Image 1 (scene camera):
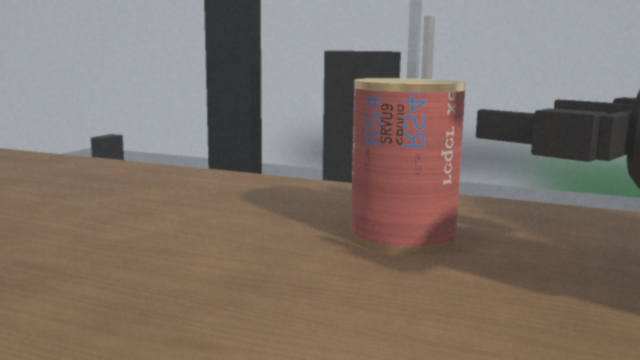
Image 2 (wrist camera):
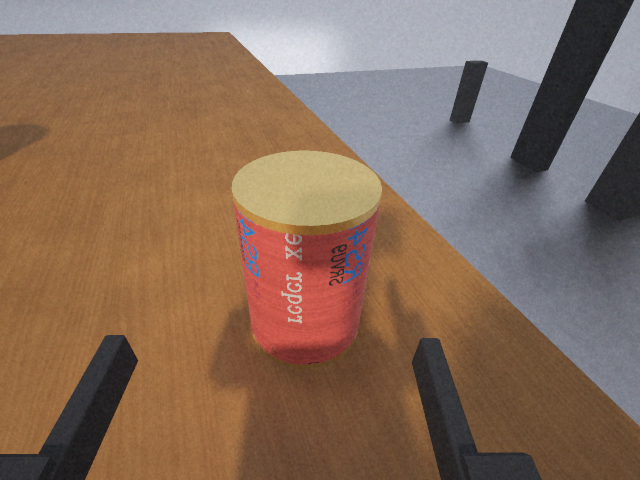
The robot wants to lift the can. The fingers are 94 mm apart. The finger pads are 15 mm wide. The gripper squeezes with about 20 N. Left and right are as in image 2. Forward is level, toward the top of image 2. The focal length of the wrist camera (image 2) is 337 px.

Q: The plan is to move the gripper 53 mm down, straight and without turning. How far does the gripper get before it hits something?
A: All the way

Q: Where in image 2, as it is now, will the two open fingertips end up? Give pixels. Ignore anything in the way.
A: (171, 418) and (389, 418)

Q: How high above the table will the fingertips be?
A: 41 mm

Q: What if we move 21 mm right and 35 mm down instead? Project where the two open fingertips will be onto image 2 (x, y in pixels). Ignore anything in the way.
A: (214, 399) and (447, 400)

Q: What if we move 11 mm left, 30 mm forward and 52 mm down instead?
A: (169, 355) and (358, 356)
